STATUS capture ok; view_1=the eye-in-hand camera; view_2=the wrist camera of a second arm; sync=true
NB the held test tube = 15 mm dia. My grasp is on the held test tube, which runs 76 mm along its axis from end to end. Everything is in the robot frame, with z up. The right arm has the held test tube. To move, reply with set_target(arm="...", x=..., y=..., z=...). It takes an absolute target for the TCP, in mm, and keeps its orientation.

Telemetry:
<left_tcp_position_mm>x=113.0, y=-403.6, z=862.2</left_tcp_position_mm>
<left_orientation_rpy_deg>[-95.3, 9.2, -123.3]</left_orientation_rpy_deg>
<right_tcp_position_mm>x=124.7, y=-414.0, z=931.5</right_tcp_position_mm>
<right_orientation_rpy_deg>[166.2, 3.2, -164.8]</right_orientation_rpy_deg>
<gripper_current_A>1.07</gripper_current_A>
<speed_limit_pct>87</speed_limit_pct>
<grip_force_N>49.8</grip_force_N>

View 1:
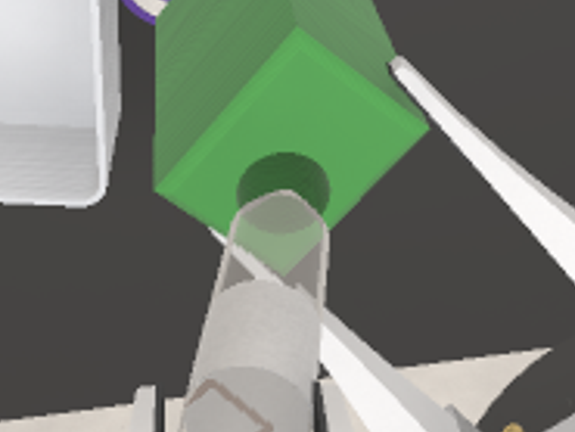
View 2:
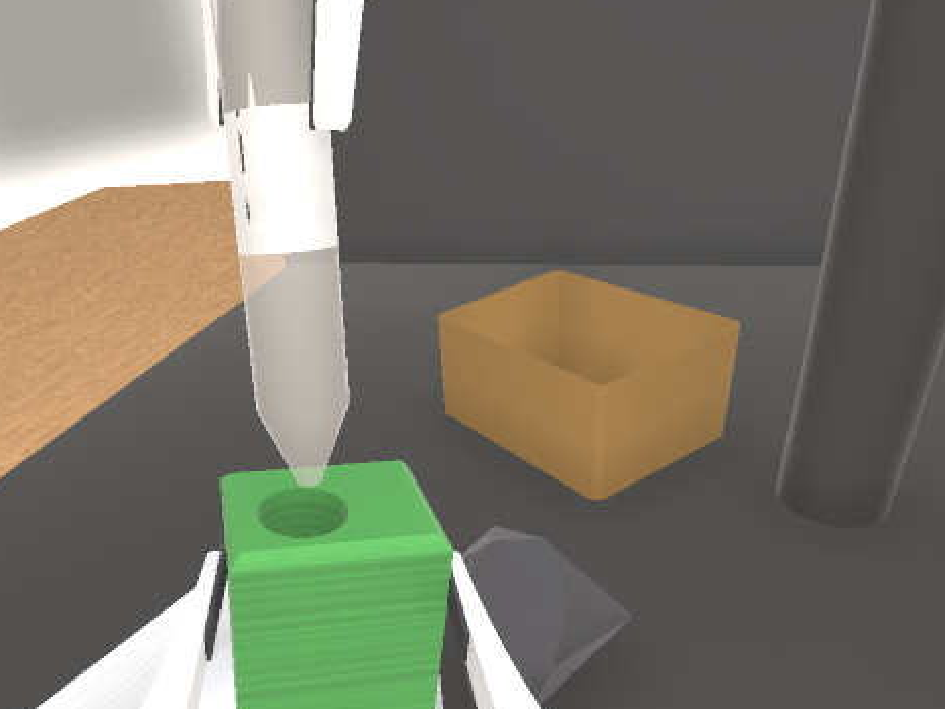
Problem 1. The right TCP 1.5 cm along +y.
set_target(arm="right", x=124.7, y=-399.0, z=931.5)
